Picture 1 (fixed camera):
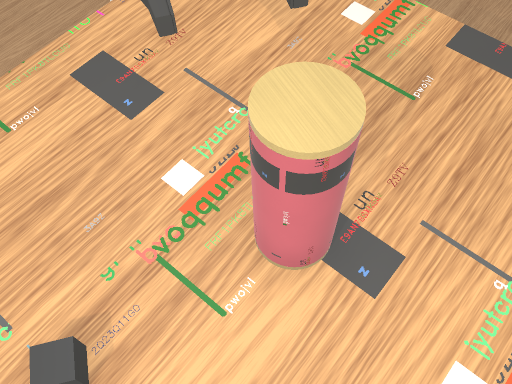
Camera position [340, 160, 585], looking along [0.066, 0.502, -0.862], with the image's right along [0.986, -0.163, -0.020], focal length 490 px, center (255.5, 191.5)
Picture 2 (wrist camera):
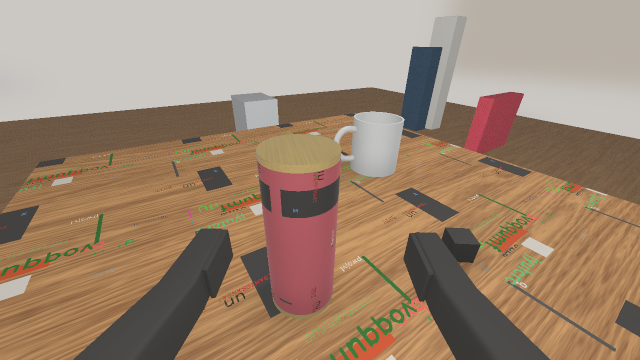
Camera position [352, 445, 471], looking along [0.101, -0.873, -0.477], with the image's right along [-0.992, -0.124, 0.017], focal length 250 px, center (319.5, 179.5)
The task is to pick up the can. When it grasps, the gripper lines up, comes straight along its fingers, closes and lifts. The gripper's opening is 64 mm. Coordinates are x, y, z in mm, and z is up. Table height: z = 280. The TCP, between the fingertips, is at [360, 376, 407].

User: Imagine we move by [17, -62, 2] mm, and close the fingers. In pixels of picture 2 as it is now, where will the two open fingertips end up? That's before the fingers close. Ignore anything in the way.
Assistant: [249, 164] and [358, 166]

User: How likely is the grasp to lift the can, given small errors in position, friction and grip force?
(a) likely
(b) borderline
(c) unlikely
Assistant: c
